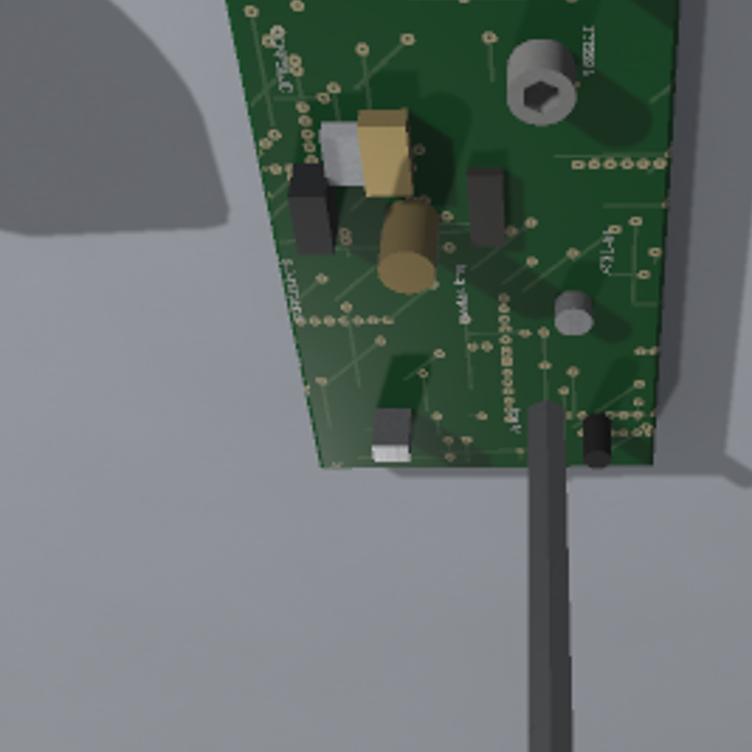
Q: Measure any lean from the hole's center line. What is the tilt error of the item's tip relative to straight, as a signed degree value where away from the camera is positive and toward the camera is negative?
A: +5°
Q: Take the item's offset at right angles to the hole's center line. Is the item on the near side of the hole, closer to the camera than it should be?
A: Yes
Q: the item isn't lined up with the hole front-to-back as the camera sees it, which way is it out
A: forward, toward the camera
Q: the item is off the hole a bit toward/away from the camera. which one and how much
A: toward, 2.3 mm
